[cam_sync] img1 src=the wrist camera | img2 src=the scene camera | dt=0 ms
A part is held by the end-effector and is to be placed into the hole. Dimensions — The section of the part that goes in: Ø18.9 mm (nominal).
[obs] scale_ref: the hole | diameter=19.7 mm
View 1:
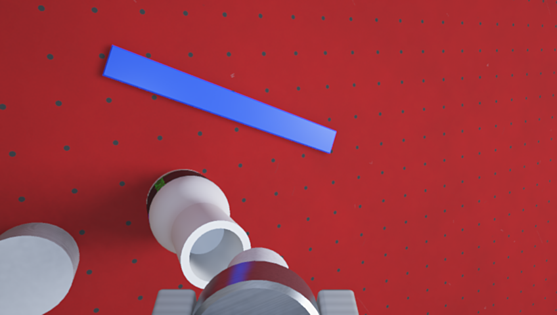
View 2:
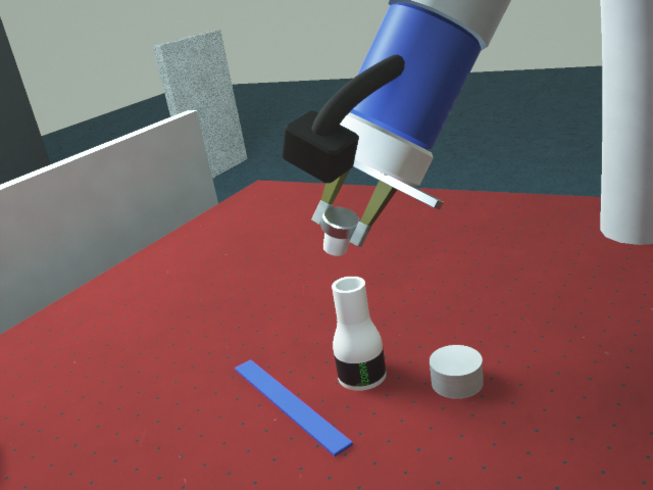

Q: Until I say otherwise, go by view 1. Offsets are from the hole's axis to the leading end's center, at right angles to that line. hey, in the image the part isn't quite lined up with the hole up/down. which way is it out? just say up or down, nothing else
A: up
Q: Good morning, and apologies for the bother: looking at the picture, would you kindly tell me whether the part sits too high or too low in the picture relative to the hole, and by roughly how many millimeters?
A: Too high, by 5 mm
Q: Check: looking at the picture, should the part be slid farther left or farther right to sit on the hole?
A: Farther left
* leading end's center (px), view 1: [257, 279]
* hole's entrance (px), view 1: [217, 255]
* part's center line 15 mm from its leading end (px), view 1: [256, 310]
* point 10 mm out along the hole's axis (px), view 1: [224, 266]
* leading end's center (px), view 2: [335, 248]
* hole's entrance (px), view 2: [348, 284]
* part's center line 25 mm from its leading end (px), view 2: [340, 220]
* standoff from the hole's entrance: 32 mm
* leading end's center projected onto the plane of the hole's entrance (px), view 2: [341, 286]
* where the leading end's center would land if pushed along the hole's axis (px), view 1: [225, 239]
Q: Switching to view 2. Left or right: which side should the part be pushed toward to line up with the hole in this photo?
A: right
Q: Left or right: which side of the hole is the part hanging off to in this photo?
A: left
